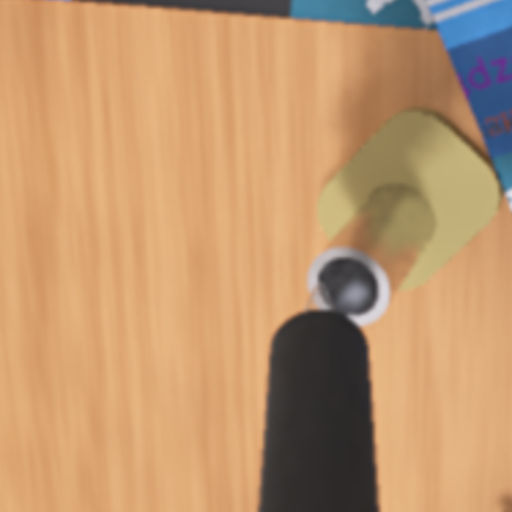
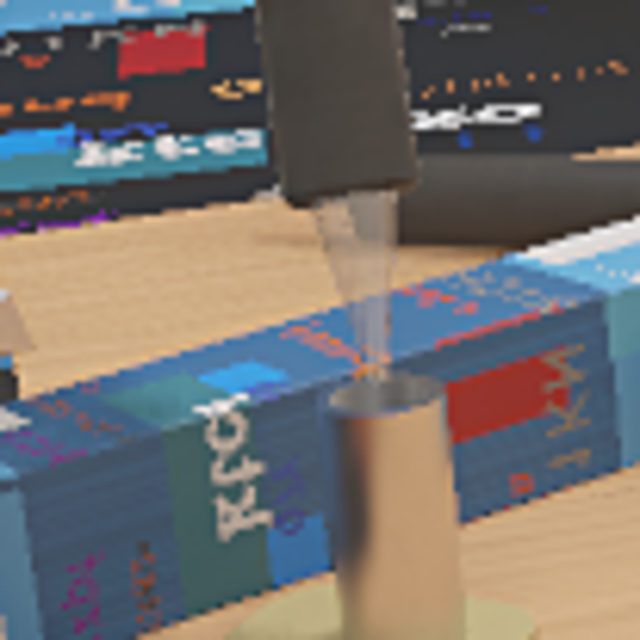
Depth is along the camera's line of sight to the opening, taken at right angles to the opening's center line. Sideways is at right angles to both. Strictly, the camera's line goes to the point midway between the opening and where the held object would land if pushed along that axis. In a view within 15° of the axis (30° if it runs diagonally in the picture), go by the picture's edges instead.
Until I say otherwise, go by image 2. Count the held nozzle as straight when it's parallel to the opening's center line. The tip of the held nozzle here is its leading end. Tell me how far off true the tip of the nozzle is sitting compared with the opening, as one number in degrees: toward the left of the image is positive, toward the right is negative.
-2°

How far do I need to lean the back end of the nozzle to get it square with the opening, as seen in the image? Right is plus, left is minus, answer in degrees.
2°

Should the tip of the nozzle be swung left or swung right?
It should be swung left.

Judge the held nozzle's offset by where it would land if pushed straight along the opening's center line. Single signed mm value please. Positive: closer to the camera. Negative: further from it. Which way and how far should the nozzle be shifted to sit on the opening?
-4.5

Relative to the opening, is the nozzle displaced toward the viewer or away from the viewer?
Toward the viewer

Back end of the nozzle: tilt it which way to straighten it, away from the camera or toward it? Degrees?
Toward the camera, 20°
